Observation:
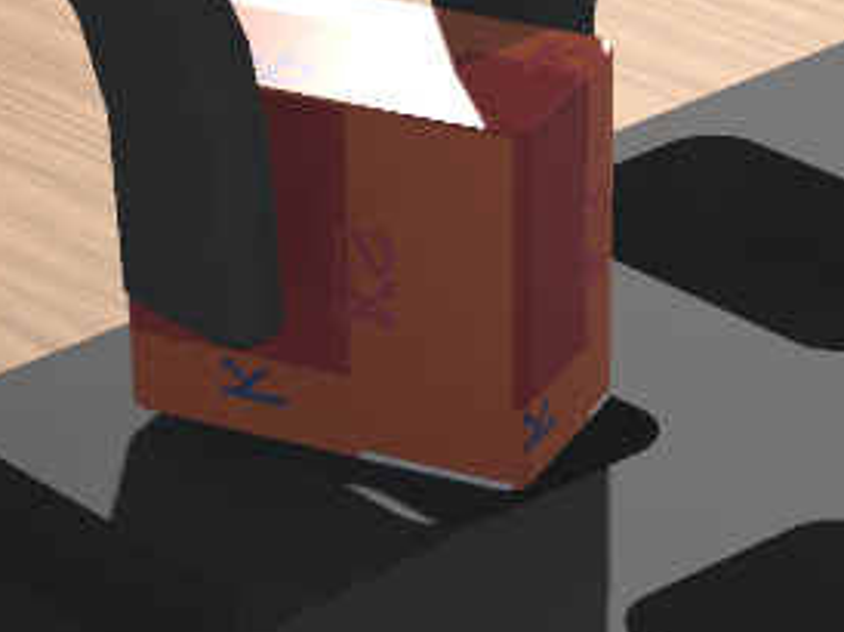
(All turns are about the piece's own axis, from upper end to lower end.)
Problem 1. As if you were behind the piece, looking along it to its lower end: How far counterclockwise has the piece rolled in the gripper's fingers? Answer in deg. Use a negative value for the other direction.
24
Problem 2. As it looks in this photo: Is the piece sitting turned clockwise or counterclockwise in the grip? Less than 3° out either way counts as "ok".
counterclockwise
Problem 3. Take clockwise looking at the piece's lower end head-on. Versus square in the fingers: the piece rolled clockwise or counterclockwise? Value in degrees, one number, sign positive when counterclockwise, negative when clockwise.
-24
